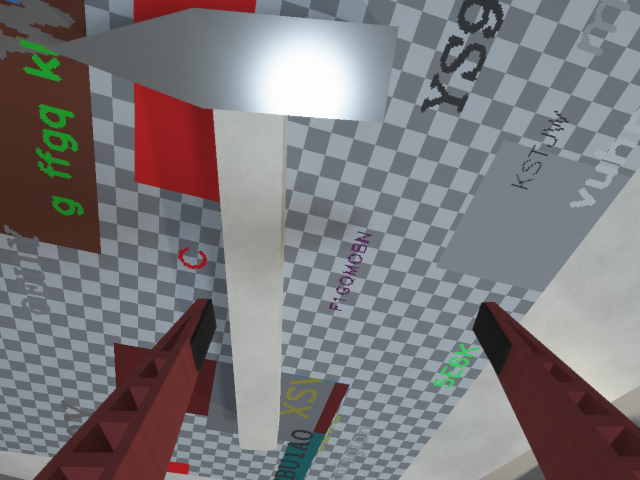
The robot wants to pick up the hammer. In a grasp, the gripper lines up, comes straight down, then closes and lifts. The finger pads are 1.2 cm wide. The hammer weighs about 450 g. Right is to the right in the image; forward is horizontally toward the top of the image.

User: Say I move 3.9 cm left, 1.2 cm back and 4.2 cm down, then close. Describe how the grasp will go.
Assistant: It swings in the fingers, since they grip too far from its center of mass.

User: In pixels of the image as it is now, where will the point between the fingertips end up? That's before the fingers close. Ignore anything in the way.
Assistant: (251, 269)

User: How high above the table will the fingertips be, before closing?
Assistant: 1.3 cm
